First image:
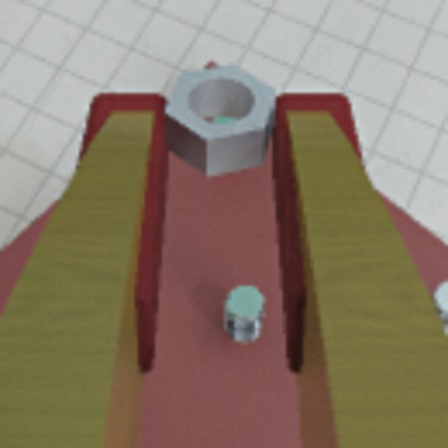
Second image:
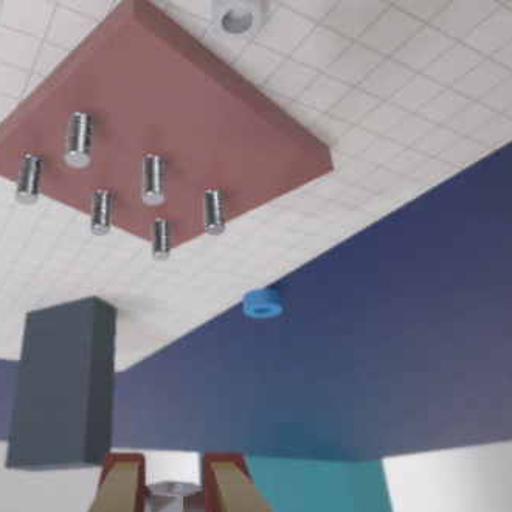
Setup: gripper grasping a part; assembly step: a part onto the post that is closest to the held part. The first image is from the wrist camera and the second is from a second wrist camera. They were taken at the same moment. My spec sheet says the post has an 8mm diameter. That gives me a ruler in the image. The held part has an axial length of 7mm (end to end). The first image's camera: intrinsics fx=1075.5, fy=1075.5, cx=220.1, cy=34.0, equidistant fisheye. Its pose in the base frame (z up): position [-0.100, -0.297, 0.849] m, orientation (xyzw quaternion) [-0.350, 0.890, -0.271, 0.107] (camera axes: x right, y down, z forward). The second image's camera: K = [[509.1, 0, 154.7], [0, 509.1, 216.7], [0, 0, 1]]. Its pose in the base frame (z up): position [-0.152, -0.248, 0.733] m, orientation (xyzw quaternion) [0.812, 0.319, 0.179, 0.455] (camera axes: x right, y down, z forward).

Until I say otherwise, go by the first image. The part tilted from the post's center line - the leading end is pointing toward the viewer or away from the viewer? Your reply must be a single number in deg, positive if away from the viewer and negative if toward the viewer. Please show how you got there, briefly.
If it were straight, the part would be seen about 28° from end-on
It's seen about 46° from end-on
Its tail end leans 46 - 28 = 18° away from the viewer, so its leading end points toward the viewer
Final answer: -18

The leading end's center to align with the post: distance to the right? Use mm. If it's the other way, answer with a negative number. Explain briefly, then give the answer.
Leading end at [220, 138], post at [245, 301]
Gap along the axis ≈ 88.5 mm
Pushed straight on, it lands at [220, 342]
Its miss has a component of 23.6 px to the left
Scale that way ≈ 4.85 px/mm
Offset = 23.6 / 4.85 = 4.9 mm
Final answer: +4.9

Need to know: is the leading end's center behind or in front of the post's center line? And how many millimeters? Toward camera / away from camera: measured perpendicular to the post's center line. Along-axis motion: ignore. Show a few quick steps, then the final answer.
The first image: leading end at [220, 138], post at [245, 301]
The second image: leading end at [174, 487], post at [153, 199]
Let g be the gap along the axis, d the offset away from the first image's camera, and s the offset to the right in the first image
s ≈ -4.9 mm
In the first image it looks 21.1 mm out along the axis: 0.34 g + 0.94 d + 0.03 s = 21.1
In the second image it looks 68.9 mm out along the axis: 0.83 g + 0.55 d - 0.02 s = 68.9
Solving: g = 89.3 mm, d = -9.7 mm
Final answer: in front, 9.7 mm
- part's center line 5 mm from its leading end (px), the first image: [220, 110]
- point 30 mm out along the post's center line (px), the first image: [248, 246]
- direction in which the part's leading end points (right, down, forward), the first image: [-0.01, 0.78, 0.63]
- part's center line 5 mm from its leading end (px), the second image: [174, 510]
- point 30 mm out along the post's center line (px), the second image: [153, 278]
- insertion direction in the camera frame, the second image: [0.00, -0.85, 0.52]
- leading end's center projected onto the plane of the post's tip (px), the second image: [169, 184]

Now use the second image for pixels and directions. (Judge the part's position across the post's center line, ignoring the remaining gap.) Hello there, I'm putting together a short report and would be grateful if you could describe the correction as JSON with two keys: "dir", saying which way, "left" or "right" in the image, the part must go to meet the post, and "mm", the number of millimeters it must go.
{"dir": "left", "mm": 5.3}
